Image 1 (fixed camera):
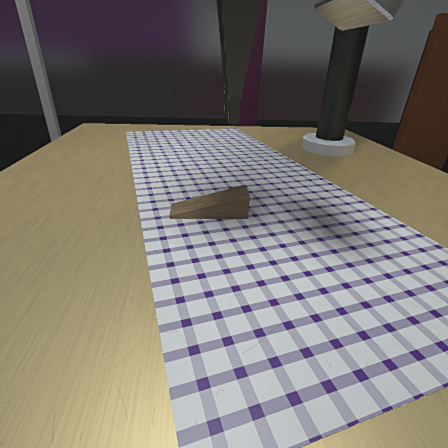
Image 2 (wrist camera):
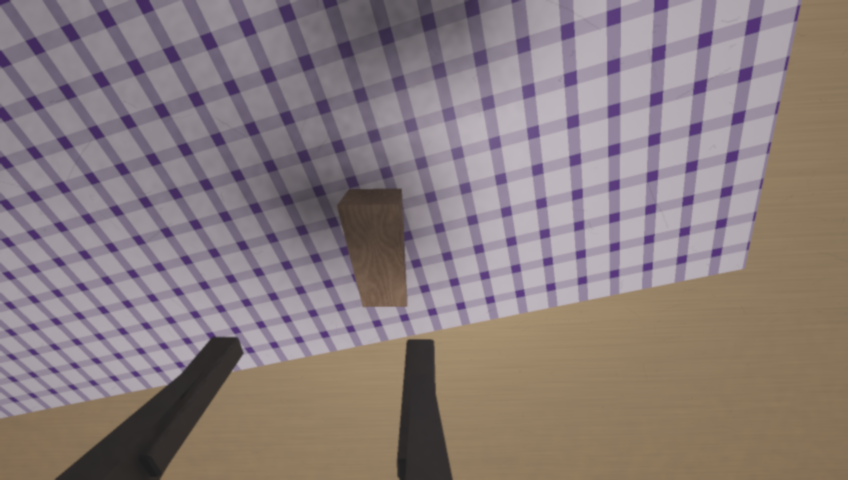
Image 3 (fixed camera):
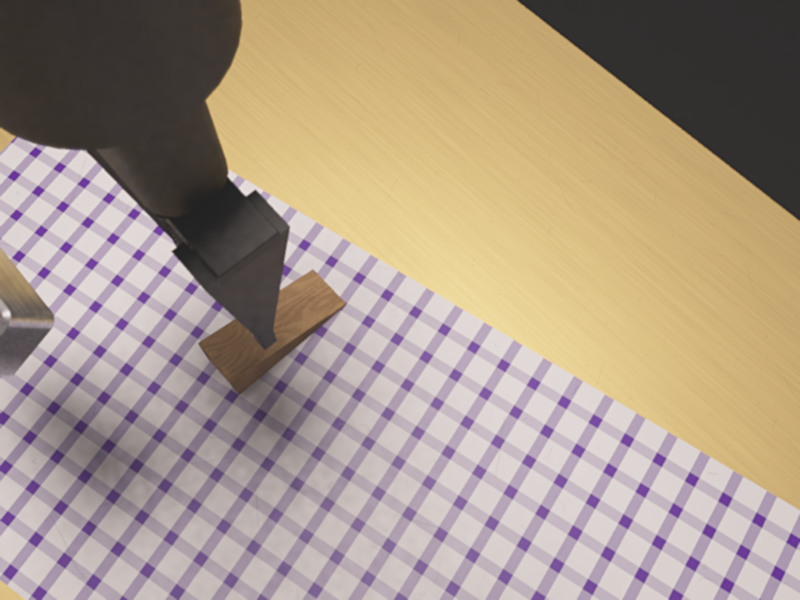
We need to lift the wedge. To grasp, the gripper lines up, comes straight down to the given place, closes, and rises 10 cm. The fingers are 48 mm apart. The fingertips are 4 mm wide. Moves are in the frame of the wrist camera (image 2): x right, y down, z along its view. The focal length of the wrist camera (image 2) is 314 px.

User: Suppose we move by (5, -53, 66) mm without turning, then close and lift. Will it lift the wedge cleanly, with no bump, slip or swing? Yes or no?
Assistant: Yes

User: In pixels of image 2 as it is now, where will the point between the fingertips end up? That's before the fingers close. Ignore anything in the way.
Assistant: (375, 195)
